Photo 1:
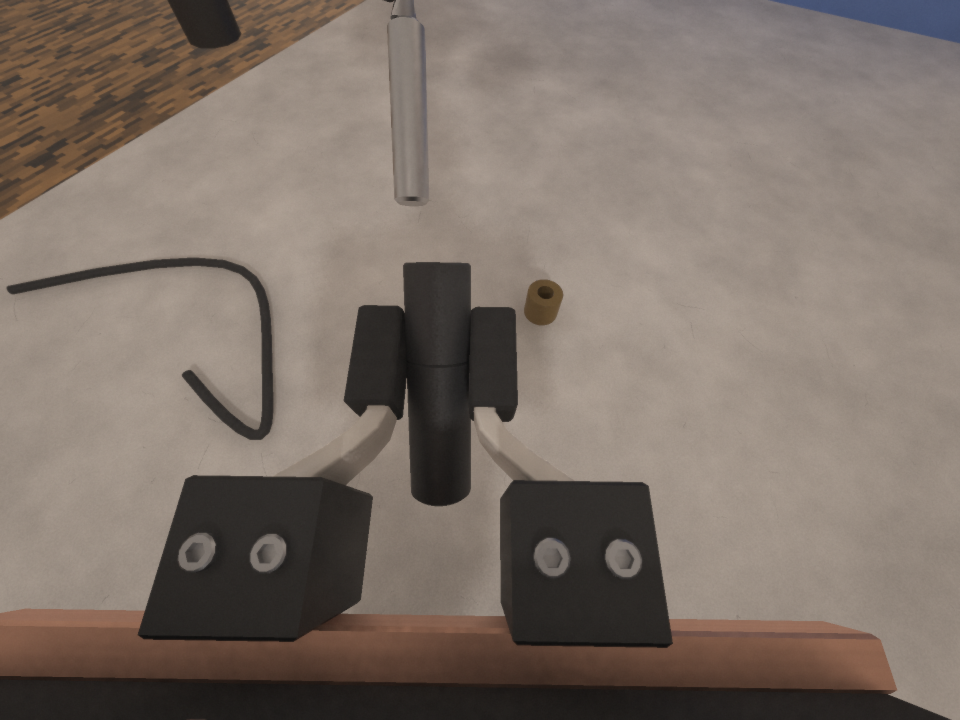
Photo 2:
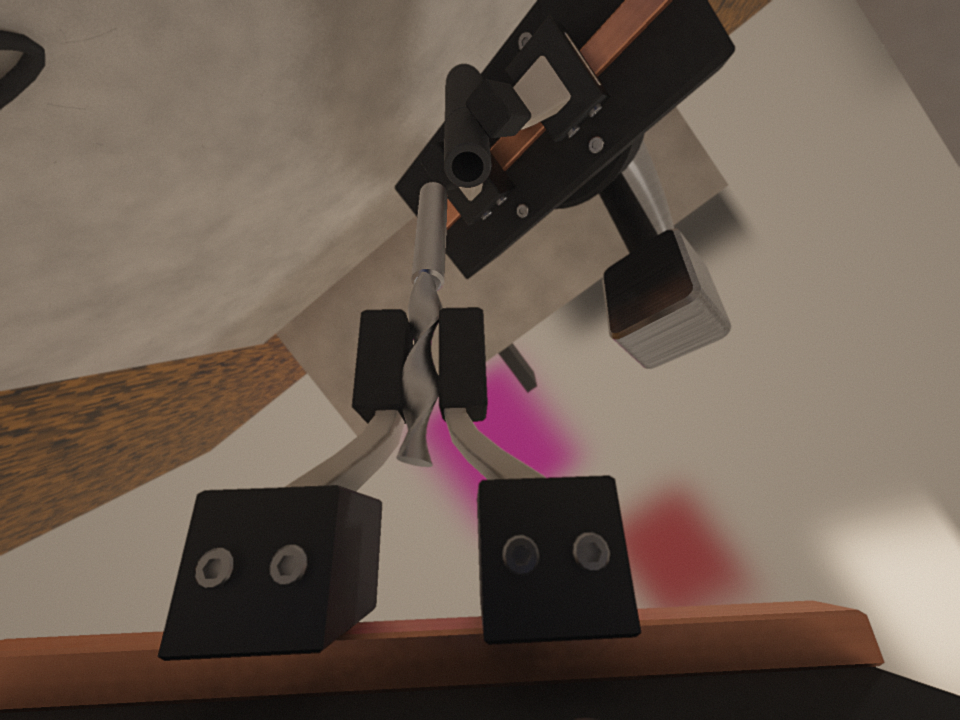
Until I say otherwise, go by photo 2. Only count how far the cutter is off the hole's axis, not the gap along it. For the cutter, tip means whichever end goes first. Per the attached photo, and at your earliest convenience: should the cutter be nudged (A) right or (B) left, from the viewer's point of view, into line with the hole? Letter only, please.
A
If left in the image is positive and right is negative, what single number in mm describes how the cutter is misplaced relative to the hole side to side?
+8 mm
